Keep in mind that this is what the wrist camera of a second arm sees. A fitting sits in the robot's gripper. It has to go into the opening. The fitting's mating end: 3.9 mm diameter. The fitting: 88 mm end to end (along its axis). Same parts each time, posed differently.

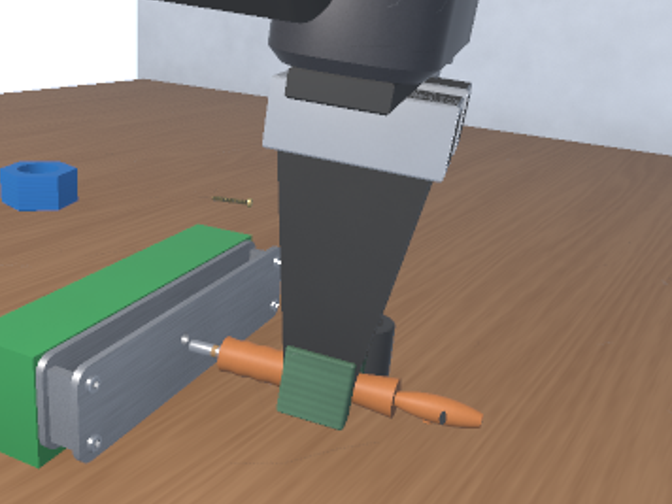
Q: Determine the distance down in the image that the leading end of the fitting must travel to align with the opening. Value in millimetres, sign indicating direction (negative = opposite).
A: -1.4
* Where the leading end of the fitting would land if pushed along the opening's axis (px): (184, 342)

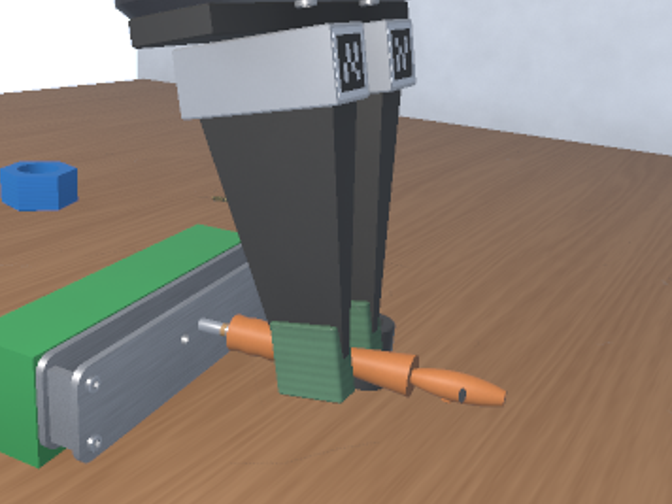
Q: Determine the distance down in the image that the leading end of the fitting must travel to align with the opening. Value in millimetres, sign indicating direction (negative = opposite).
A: 5.6
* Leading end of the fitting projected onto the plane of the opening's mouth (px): (178, 317)

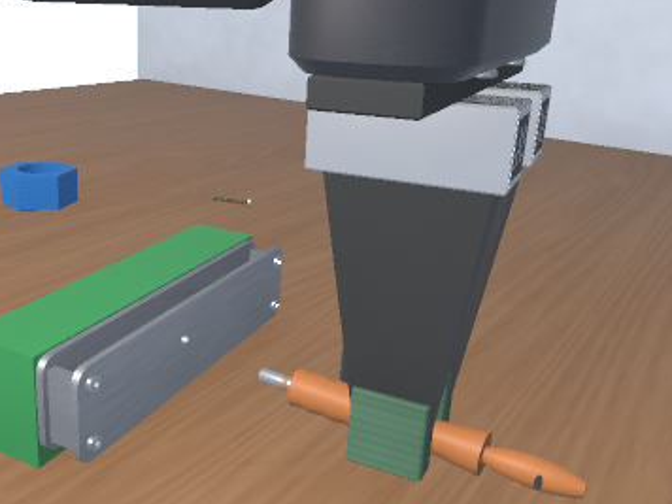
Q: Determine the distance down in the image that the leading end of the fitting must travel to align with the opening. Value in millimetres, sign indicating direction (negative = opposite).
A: -3.6
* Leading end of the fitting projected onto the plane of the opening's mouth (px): (175, 347)

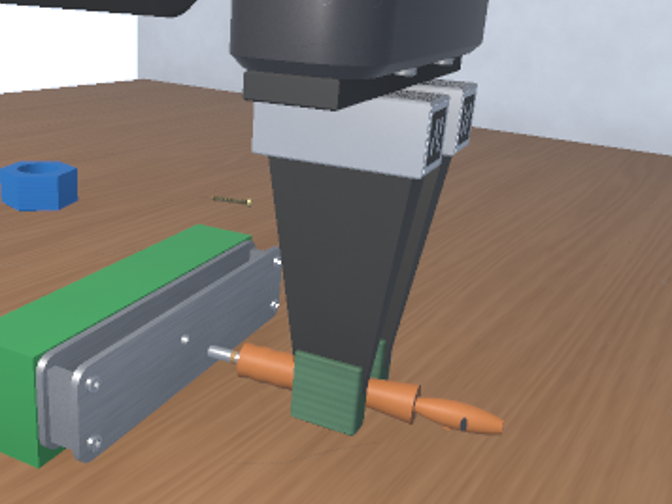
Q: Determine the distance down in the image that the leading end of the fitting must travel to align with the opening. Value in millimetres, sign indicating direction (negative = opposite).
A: -1.4
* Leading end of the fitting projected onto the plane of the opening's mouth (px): (189, 344)

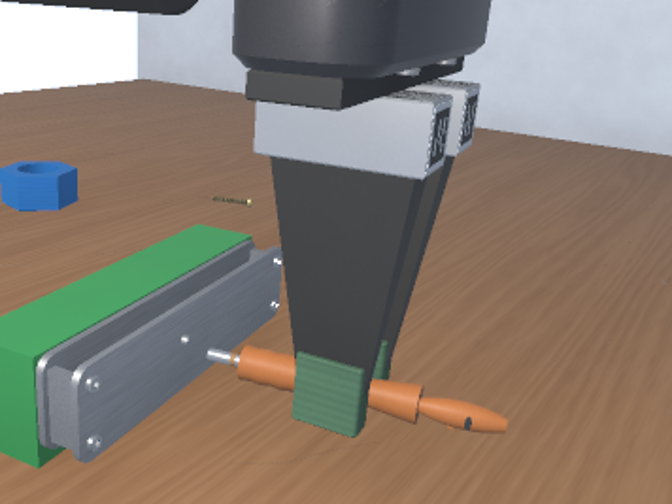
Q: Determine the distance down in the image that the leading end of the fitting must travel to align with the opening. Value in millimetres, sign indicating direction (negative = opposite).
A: -2.4
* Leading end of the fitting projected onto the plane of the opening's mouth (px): (185, 346)
